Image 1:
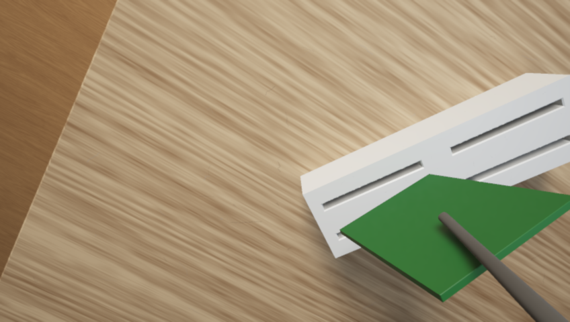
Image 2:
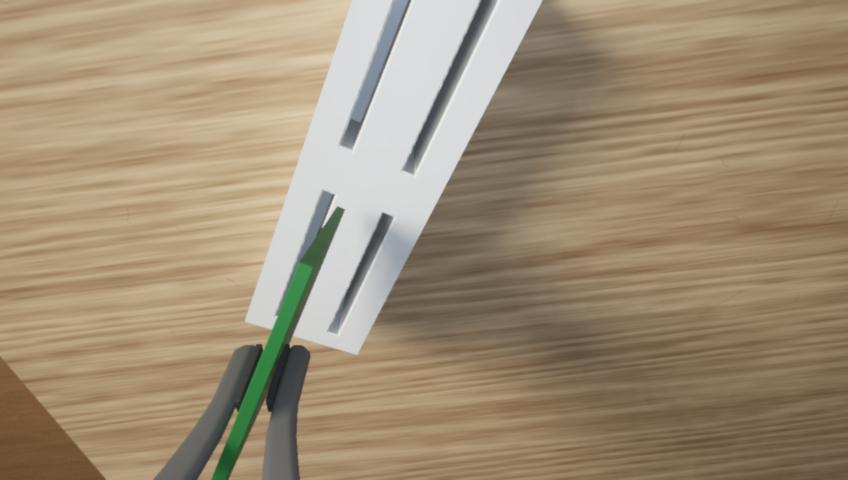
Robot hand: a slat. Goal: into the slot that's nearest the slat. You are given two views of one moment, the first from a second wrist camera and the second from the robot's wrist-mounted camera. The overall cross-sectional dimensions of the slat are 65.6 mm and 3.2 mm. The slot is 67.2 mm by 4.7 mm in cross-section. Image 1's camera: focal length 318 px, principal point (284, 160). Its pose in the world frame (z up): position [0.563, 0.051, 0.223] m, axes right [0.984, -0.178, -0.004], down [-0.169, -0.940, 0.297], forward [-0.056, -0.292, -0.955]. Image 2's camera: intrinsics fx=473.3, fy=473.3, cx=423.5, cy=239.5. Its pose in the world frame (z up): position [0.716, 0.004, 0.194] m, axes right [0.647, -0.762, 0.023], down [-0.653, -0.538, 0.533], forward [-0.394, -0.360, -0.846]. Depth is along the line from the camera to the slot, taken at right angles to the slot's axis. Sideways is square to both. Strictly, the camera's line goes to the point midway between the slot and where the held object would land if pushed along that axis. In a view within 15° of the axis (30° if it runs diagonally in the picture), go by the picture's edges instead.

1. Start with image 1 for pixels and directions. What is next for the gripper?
Tilt the slat's tail end 15 deg to the left and 13 deg toward the bottom of the picture, pivoting on its leading end. Shift the slat 4.6 mm to the left and 3.2 mm toward the top of the picture. Then guide it straight in.
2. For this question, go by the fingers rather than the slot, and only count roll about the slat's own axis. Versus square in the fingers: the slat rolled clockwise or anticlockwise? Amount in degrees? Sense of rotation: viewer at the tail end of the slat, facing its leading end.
clockwise, 23 deg
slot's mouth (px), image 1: (371, 186)
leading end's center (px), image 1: (386, 202)
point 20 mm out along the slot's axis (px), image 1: (380, 199)
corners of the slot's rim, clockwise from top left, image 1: (321, 204), (420, 161), (423, 167), (324, 210)
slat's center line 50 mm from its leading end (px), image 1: (451, 225)
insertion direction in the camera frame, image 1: [0.00, -0.30, 0.95]
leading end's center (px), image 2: (308, 287)
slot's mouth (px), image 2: (302, 261)
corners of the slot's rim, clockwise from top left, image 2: (322, 191), (335, 195), (286, 320), (275, 316)
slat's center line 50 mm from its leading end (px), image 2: (279, 344)
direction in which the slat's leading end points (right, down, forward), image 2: [-0.08, -0.22, 0.97]
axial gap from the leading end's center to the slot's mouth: 17.8 mm
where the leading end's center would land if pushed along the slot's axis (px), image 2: (316, 260)
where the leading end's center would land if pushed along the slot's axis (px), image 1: (378, 191)
